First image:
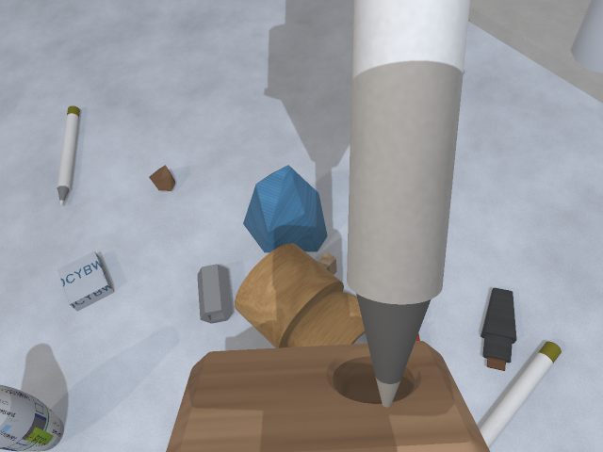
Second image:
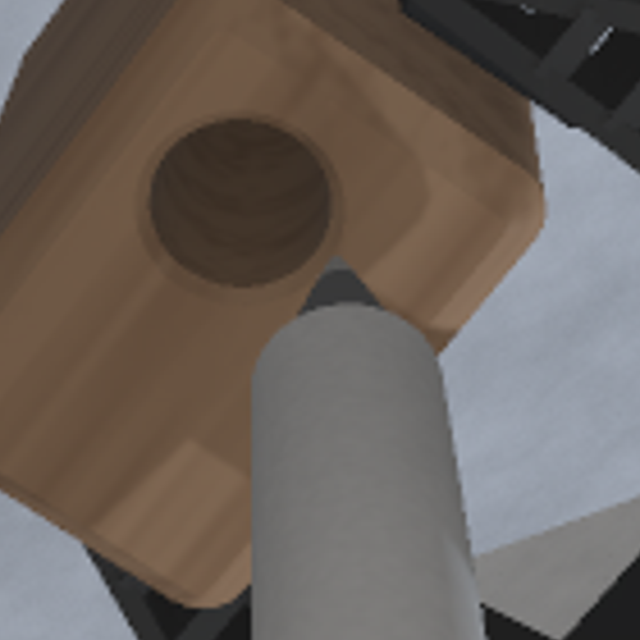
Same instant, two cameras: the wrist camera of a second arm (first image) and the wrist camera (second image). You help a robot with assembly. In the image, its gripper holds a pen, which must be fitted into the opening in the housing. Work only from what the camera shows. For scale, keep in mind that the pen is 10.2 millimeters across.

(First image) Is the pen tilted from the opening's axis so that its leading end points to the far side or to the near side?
Far side
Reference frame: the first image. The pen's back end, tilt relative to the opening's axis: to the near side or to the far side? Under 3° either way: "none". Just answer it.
none
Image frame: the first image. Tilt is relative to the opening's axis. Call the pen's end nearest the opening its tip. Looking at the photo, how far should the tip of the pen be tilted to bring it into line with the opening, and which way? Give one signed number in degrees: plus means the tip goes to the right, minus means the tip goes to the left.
2°
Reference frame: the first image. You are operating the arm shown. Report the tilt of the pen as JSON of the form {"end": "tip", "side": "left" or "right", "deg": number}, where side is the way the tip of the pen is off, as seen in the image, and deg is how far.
{"end": "tip", "side": "left", "deg": 2}
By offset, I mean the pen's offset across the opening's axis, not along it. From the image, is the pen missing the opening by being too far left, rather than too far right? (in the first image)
No
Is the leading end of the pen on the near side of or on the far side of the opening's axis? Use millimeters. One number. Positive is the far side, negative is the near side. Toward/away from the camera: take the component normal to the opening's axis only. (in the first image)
-6.4
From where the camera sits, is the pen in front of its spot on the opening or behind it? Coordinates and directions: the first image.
in front
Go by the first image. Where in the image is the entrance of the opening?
[373, 373]
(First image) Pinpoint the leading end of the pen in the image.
[386, 404]
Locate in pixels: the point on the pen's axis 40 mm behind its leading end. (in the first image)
[407, 51]
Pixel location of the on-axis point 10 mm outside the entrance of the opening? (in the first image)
[372, 305]
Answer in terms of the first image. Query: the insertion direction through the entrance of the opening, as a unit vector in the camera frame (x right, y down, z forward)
[0.05, 0.95, 0.32]
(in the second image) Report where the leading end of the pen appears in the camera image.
[336, 264]
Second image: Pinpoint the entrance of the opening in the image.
[239, 209]
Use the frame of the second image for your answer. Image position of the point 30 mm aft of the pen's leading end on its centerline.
[358, 523]
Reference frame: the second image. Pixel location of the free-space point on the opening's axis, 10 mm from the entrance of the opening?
[229, 282]
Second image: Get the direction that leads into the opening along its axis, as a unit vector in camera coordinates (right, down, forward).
[0.03, -0.35, 0.94]
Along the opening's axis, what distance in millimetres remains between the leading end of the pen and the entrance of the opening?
0.2 mm
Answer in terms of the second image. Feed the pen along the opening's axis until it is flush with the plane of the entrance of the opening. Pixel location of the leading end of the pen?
[336, 263]
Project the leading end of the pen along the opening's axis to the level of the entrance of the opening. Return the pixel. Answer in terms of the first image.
[386, 405]
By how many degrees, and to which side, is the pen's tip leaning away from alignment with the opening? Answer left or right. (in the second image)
3 degrees, left
